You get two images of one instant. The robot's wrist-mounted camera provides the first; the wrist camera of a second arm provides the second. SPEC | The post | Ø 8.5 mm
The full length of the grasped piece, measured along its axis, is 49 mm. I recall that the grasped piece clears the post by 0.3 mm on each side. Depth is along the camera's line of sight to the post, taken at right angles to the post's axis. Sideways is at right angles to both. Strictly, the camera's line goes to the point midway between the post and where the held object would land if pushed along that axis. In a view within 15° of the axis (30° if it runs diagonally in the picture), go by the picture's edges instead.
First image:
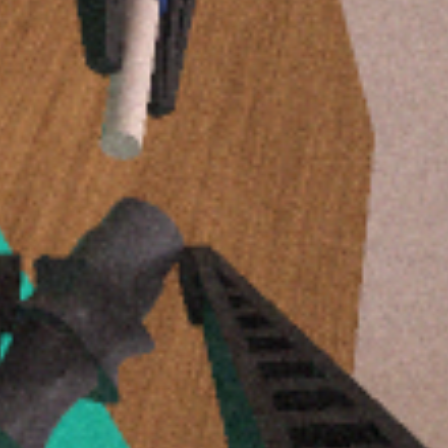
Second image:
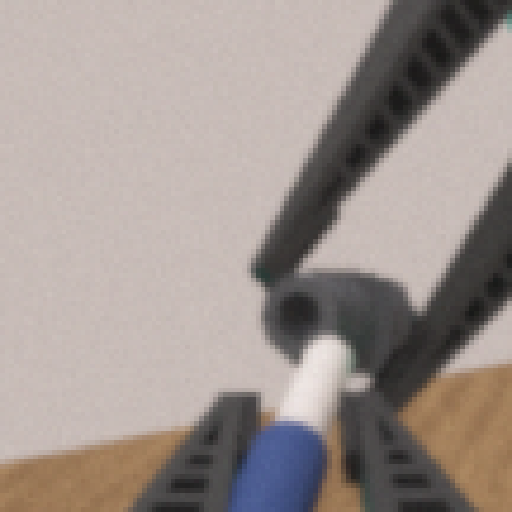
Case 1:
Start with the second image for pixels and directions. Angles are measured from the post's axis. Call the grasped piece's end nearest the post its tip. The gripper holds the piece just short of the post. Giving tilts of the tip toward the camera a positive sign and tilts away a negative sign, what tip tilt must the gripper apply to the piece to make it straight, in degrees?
-13°
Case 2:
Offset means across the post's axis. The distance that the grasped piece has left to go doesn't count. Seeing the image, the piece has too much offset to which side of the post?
The left
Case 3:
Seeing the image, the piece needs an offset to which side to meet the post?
The right
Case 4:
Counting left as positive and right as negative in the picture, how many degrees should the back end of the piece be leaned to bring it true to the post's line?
23°
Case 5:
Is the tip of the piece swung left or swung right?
It's swung left.
